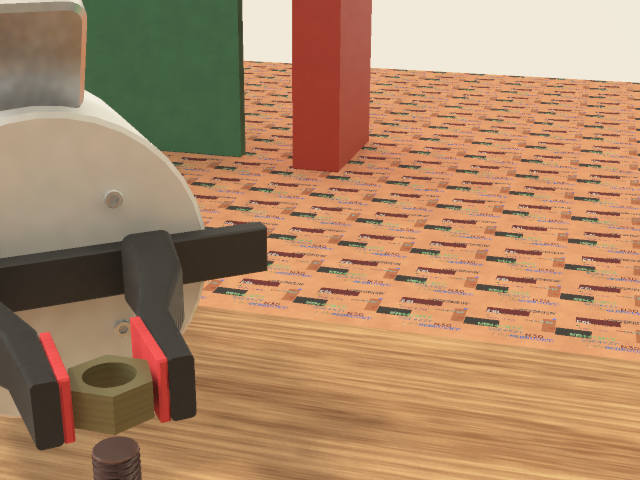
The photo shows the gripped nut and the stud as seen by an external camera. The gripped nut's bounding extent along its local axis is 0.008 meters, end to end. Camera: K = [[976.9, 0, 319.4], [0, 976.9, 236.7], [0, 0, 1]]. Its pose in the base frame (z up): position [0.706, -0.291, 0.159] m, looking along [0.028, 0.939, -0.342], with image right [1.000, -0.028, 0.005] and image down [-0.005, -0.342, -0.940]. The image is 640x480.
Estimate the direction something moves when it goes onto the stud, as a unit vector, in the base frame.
[0.00, 0.00, -1.00]
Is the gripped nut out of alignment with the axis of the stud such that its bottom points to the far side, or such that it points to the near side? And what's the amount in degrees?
0°
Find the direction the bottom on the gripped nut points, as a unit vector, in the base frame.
[-0.01, 0.00, -1.00]
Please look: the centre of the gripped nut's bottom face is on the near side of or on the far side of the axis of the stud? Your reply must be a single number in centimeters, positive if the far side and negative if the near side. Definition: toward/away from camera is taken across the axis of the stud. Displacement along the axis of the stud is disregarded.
-0.07
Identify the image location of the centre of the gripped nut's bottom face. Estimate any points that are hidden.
(112, 412)
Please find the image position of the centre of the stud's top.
(115, 448)
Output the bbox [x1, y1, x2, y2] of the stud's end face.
[91, 435, 139, 461]
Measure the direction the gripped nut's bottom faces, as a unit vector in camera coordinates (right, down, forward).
[-0.01, 0.94, 0.34]
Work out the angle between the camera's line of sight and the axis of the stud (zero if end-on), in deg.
58
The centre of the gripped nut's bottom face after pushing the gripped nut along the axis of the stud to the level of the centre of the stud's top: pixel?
(115, 450)
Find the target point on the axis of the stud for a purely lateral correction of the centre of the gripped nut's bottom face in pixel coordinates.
(112, 410)
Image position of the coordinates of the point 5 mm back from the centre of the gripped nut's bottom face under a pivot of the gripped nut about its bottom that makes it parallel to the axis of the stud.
(110, 390)
